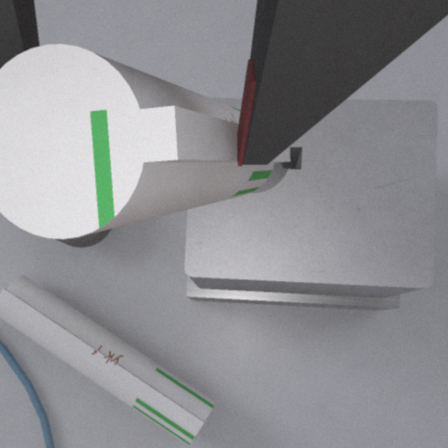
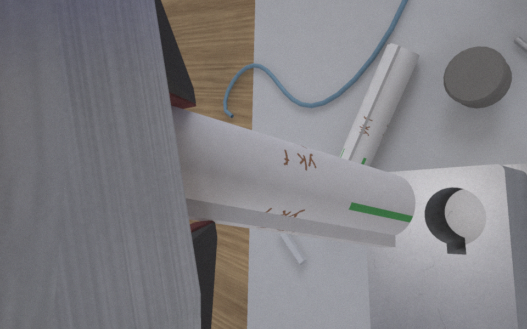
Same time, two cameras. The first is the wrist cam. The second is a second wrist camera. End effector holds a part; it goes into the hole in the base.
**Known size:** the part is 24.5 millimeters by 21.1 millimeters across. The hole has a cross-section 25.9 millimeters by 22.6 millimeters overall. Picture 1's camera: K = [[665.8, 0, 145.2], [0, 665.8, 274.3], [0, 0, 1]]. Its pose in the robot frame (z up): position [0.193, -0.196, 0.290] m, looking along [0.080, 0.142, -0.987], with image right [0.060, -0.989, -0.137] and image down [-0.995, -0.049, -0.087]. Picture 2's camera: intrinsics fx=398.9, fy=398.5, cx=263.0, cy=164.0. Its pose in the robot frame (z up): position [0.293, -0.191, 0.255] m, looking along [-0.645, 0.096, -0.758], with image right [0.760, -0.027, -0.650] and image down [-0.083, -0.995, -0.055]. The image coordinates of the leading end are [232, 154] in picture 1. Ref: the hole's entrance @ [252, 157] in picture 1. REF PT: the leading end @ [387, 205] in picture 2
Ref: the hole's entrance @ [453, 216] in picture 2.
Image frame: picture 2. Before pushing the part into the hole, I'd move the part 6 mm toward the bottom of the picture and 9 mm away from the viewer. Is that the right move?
Not yet. That move goes the wrong way. Tilt the part's tail end 12° toward the bottom of the picture and 14° toward the viewer, pivoting on its leading end. Roll it 4° clockwise, as seen from its tail end. Move the part 6 mm toward the bottom of the picture and 9 mm toward the viewer. Then push it straight in.
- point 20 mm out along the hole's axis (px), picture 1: [254, 138]
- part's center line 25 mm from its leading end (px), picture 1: [209, 153]
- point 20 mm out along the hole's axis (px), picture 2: [437, 218]
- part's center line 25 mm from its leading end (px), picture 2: [334, 192]
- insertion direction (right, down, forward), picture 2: [0.65, 0.06, 0.76]
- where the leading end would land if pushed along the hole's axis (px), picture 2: [427, 203]
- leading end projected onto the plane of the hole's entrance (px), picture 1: [233, 188]
